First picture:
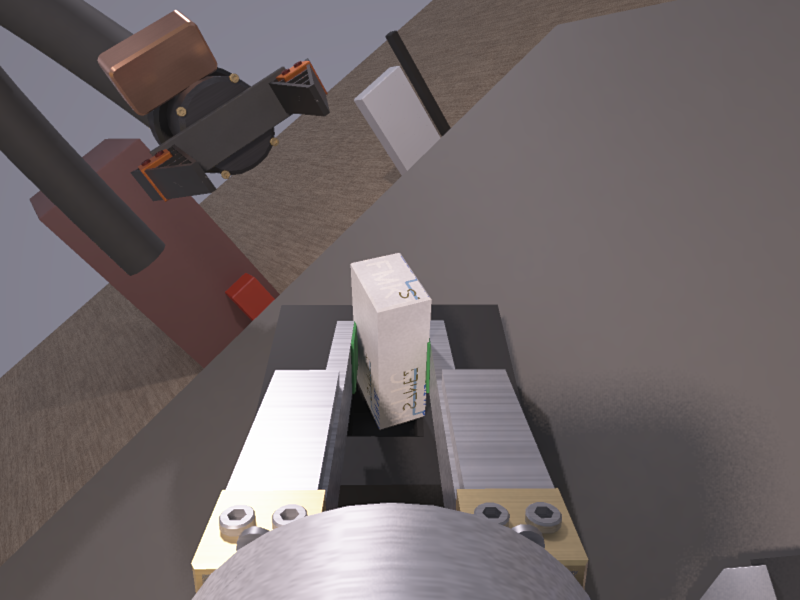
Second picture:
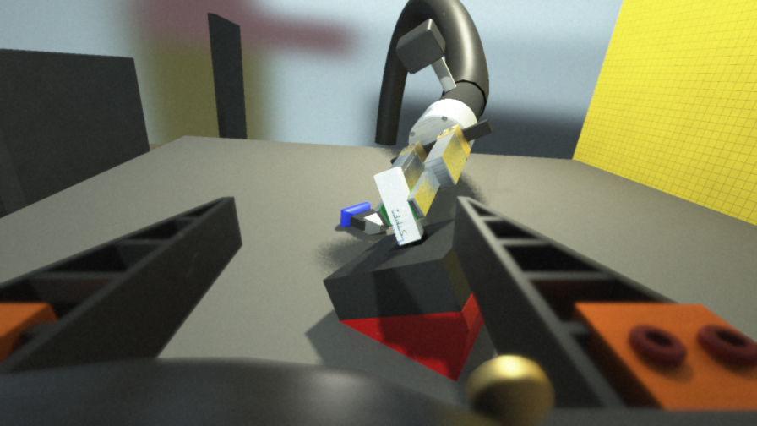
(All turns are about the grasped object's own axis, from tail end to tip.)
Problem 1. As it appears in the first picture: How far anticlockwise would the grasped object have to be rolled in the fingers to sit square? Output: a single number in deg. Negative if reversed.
-21
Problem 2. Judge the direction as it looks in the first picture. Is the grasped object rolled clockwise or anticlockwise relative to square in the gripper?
Anticlockwise
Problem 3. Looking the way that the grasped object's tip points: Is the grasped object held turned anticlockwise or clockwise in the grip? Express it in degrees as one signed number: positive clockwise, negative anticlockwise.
-21
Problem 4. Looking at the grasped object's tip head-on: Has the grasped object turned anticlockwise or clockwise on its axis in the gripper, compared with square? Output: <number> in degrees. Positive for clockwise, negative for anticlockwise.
21
